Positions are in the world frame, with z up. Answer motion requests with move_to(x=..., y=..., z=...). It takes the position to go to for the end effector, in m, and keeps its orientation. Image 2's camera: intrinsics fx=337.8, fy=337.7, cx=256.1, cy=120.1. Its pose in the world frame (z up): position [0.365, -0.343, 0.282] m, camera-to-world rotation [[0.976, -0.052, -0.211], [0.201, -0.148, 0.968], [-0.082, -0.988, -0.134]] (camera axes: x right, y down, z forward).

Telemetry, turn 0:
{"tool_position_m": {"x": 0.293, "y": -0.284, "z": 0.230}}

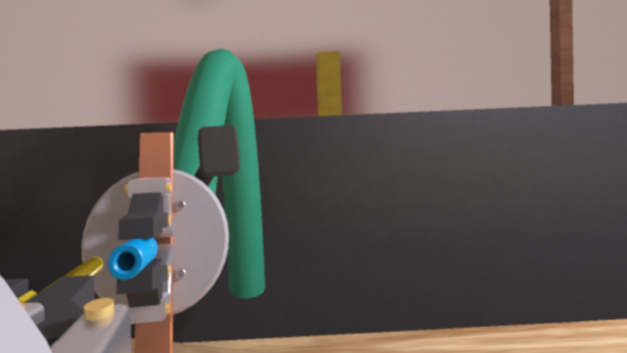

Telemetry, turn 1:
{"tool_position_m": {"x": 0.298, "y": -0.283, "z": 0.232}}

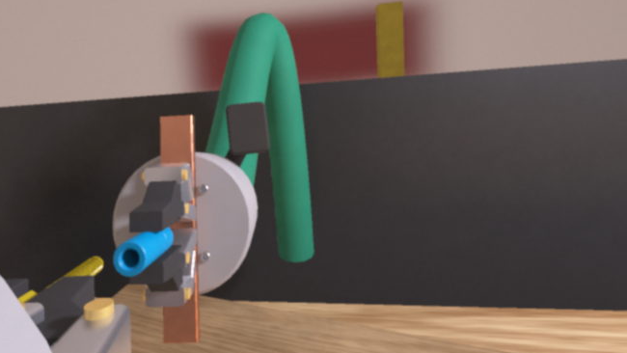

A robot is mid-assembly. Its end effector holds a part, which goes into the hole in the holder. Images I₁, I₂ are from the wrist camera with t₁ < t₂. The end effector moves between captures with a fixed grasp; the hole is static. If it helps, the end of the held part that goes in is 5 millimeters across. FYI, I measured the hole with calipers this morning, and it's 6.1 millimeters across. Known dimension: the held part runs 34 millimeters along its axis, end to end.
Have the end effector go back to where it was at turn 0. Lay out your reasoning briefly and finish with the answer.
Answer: Now at {"x": 0.298, "y": -0.283, "z": 0.232}
Move by {"x": -0.005, "y": -0.001, "z": -0.002}
x: 0.298 - 0.005 = 0.293
y: -0.283 - 0.001 = -0.284
z: 0.232 - 0.002 = 0.230
=> move_to(x=0.293, y=-0.284, z=0.230)
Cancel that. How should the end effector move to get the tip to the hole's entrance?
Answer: move_to(x=0.303, y=-0.273, z=0.228)
